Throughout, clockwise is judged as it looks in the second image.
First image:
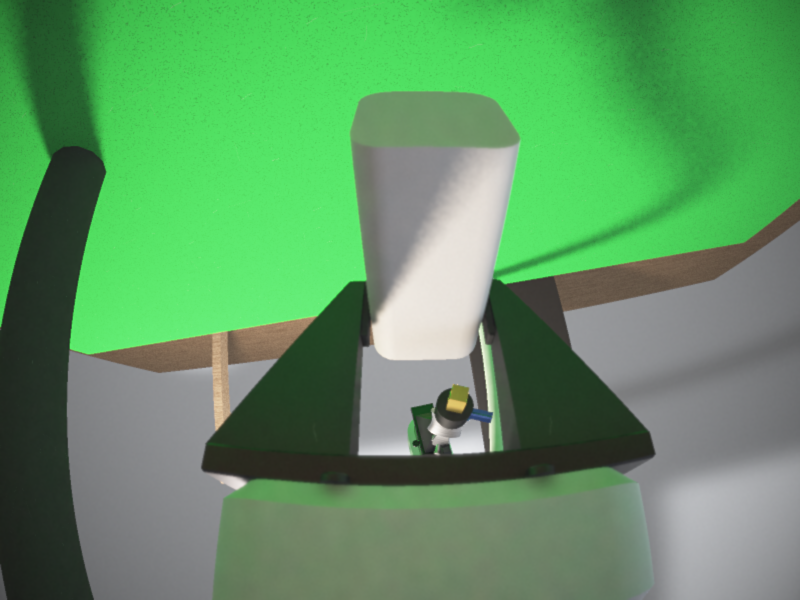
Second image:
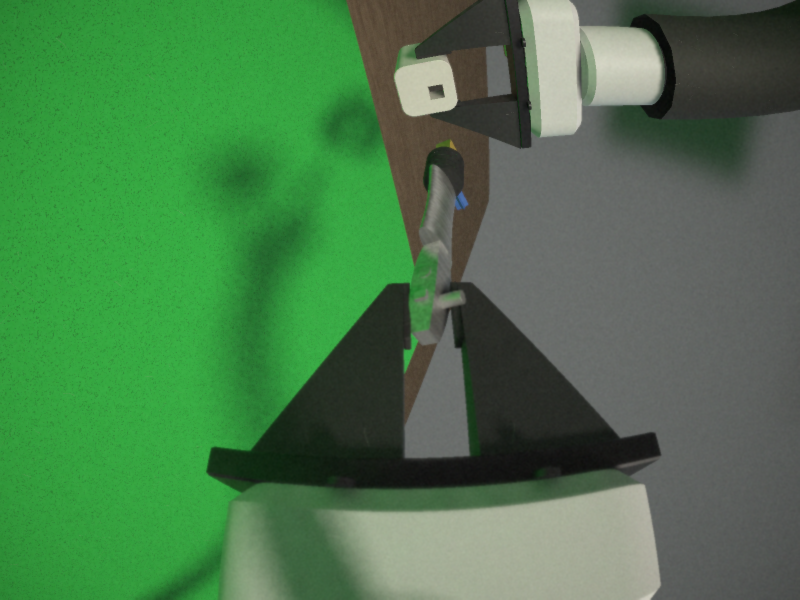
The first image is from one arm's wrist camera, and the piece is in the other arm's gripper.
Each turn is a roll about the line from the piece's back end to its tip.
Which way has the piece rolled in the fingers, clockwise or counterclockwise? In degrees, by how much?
Counterclockwise, 28 degrees
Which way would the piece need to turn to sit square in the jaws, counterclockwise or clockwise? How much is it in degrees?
Clockwise, 28 degrees
